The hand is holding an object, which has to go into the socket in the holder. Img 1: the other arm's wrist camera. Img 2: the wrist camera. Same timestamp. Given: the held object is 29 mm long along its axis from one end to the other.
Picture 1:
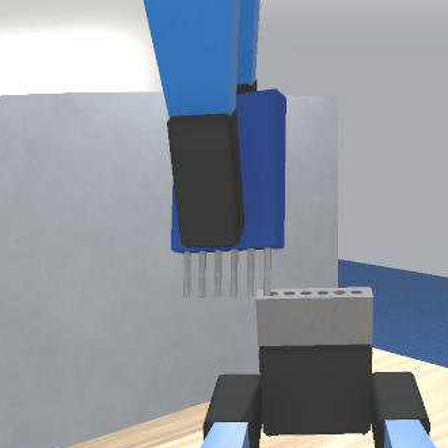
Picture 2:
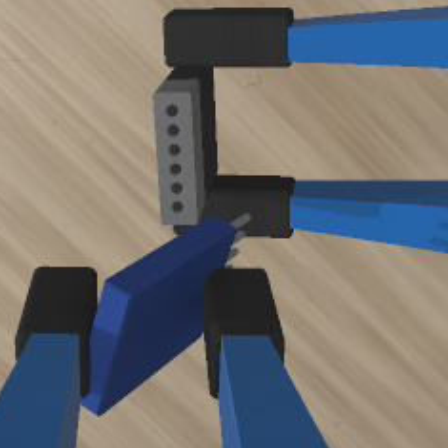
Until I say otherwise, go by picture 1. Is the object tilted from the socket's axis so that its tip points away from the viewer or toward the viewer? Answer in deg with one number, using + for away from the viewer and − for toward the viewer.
-22

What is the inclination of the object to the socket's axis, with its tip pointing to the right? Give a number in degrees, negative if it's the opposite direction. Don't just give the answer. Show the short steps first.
Tip at (225, 296)
10 mm back along its center line: (226, 226)
If it were straight, that would be at (221, 227)
The difference has a component of 3.3 px to the right
At about 7.17 px/mm, that's 3.3 / 7.17 = 0.5 mm
Its rear end leans asin(0.5 / 10) = 3° that way, so its tip points to the left
=> -3

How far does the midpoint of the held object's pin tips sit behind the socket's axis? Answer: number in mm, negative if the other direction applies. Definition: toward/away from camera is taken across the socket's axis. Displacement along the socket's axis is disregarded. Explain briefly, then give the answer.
Picture 1: tip at (225, 296), socket at (314, 292)
Picture 2: tip at (233, 259), socket at (175, 160)
Let g be the gap along the axis, d the offset away from picture 1's camera, and s the offset to the right in picture 1
s ≈ -12.9 mm
In picture 1 it looks -0.3 mm out along the axis: 0.95 g + 0.31 d + 0.02 s = -0.3
In picture 2 it looks 12.5 mm across the axis (right is positive): -0.83 d - 0.55 s = 12.5
Solving: g = 2.1 mm, d = -6.5 mm
=> -6.5

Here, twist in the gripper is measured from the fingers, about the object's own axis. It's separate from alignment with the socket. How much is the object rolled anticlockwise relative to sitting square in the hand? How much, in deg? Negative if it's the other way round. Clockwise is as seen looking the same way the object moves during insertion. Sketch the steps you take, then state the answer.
Across its tip, its midline runs from (184, 297) to (269, 295)
Square in the fingers, that would run from (179, 296) to (273, 296)
So it's rolled about 16° clockwise
=> -16

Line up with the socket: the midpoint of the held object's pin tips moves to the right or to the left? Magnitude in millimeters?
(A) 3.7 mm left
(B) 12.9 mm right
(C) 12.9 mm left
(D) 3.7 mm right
B

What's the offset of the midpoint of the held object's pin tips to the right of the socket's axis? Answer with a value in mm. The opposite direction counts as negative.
-12.9

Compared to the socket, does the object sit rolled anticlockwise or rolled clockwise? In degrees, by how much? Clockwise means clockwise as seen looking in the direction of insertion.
Clockwise, 20 degrees
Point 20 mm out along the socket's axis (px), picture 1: (312, 160)
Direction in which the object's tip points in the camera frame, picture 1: [-0.01, 1.00, 0.03]
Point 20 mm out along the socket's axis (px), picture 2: (145, 214)
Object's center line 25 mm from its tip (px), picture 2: (122, 336)
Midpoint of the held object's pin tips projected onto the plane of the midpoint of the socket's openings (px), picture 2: (234, 253)
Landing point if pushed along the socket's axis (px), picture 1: (226, 310)

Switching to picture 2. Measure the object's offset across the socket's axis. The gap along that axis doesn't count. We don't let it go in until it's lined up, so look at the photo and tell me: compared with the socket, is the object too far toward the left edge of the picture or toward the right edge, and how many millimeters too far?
Toward the right edge, 11.3 mm

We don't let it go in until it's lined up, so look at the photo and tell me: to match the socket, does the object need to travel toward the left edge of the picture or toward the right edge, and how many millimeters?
Toward the left edge, 11.3 mm

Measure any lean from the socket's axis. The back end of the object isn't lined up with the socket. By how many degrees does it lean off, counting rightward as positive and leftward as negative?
-21°
